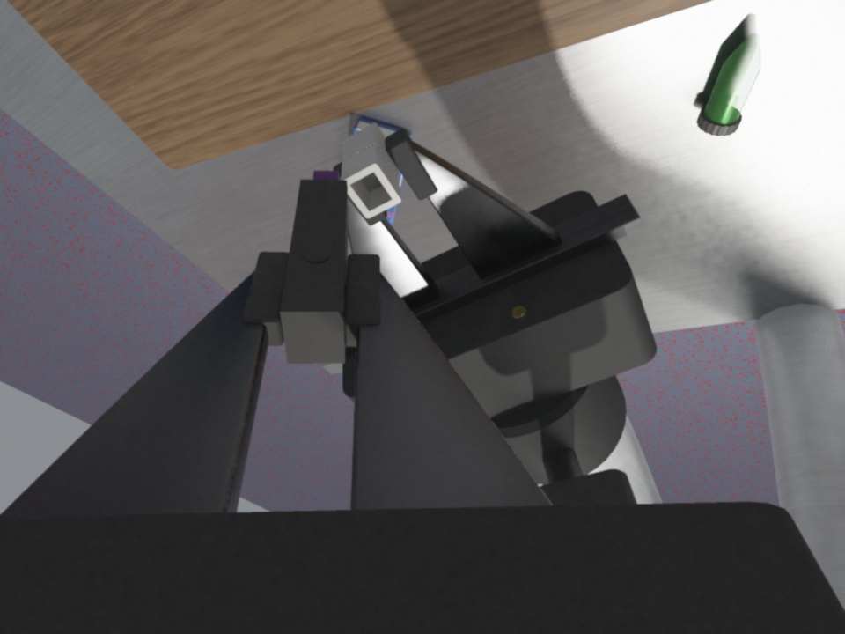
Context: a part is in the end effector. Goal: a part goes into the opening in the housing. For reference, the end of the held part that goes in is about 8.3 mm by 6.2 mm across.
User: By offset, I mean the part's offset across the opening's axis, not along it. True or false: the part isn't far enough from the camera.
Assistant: True
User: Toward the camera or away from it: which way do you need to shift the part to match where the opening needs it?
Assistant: Away
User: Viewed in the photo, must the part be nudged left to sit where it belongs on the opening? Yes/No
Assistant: No
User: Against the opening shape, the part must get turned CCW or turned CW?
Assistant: CCW
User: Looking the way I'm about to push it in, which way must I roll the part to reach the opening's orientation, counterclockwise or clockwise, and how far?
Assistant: Counterclockwise, 33°.
